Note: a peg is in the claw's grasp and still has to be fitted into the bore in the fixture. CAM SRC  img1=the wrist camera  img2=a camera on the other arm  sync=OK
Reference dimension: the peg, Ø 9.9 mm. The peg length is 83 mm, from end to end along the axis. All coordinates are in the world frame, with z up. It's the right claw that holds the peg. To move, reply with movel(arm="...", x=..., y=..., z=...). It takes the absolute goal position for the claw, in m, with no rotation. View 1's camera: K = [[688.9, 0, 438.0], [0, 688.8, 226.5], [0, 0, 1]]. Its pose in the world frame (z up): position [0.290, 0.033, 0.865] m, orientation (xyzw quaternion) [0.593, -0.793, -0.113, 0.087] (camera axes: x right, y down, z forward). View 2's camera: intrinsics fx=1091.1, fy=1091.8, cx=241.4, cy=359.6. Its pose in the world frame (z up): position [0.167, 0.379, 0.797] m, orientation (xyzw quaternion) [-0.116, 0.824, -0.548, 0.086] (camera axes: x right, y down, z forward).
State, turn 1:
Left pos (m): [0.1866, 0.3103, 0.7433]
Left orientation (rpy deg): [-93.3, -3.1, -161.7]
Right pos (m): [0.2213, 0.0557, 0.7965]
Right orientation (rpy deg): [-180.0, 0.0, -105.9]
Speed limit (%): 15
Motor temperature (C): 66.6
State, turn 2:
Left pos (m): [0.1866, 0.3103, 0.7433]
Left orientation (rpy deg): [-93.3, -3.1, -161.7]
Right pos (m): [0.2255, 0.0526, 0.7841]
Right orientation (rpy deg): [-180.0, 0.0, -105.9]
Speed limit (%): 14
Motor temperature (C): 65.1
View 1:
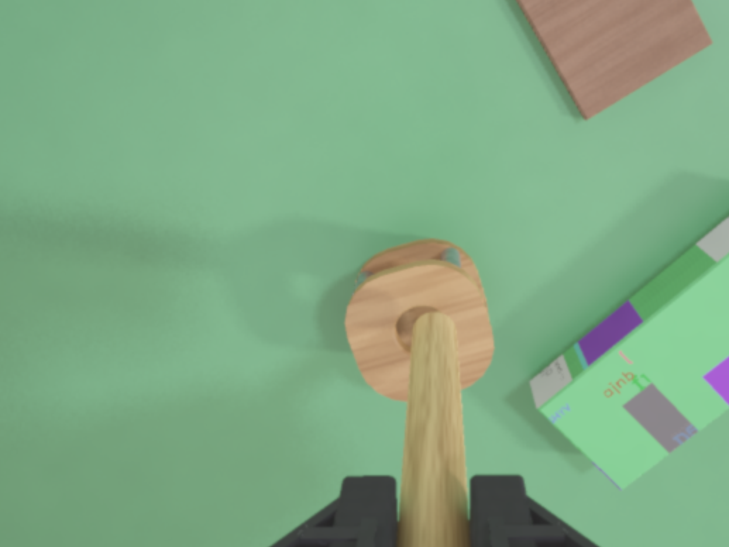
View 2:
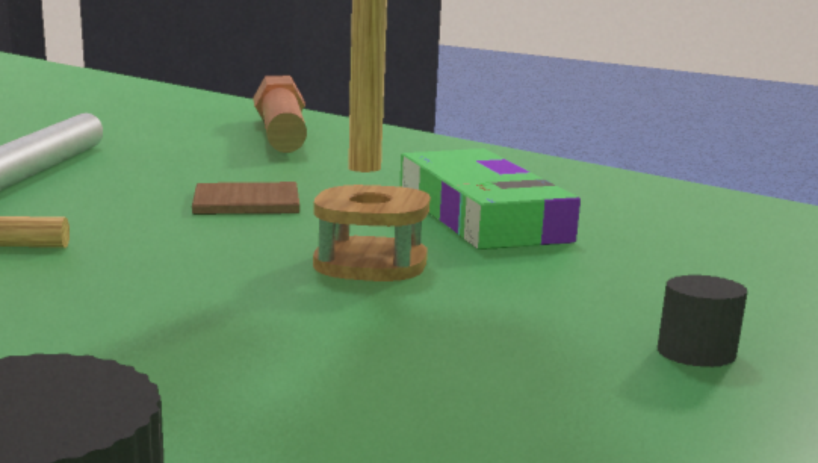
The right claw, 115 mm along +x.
movel(arm="right", x=0.3405, y=0.0526, z=0.7841)

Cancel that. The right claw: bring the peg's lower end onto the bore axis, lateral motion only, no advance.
movel(arm="right", x=0.2229, y=0.0567, z=0.7841)

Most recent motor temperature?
65.1 C
